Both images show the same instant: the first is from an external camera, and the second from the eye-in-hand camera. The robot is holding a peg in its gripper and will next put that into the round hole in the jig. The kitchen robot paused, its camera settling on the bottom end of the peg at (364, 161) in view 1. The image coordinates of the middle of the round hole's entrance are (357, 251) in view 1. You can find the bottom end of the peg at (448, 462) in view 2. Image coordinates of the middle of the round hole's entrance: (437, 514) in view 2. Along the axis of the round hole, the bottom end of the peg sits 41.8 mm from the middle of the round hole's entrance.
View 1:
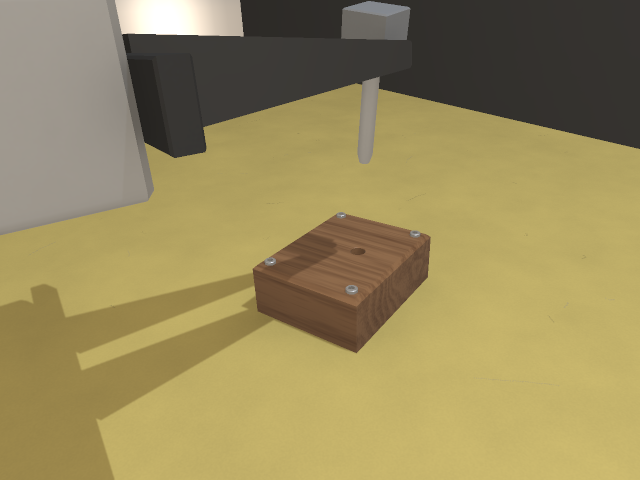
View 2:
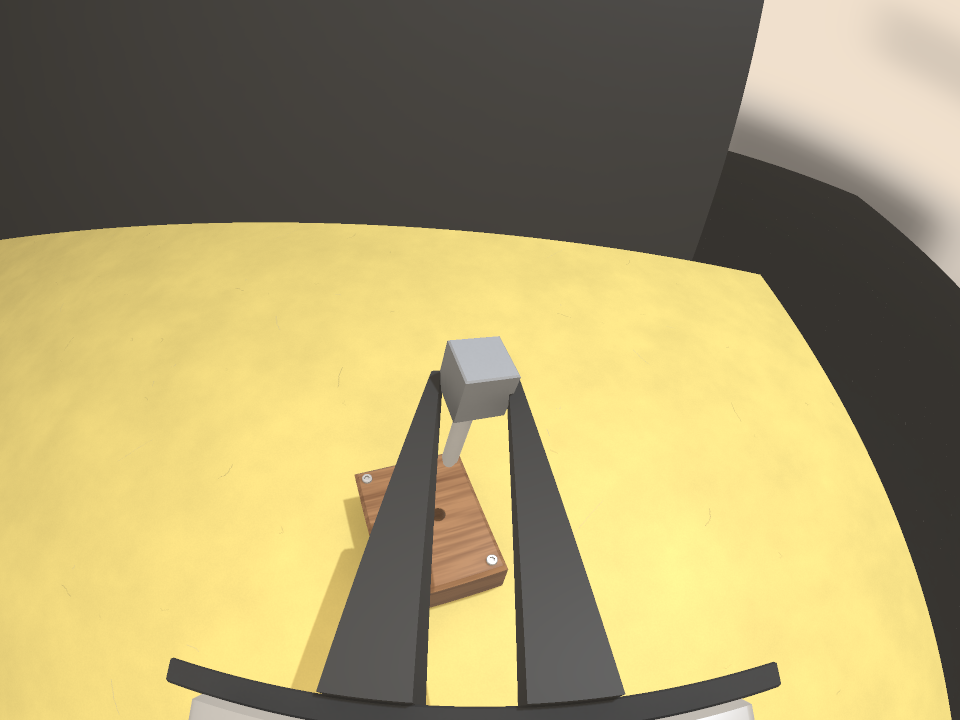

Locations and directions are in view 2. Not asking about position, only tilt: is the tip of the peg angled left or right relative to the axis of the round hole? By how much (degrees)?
9 degrees left

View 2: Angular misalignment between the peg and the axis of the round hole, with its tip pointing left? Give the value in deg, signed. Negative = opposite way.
9

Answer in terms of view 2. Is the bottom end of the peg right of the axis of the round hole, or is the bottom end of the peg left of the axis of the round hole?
Right

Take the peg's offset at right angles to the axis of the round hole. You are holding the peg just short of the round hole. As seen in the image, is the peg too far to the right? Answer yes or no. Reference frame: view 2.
Yes

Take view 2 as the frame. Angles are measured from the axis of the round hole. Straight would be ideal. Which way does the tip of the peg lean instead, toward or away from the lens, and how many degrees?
Away from the lens, 2°

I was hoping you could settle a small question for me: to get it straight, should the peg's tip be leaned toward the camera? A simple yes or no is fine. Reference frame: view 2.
Yes
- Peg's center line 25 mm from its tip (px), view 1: (369, 99)
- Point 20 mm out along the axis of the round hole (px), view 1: (357, 209)
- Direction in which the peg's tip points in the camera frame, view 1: [-0.02, 0.81, 0.59]
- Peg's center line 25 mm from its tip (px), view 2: (461, 423)
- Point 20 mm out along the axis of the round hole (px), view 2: (437, 492)
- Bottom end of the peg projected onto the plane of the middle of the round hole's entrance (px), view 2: (447, 514)
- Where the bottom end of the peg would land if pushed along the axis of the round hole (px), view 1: (363, 254)
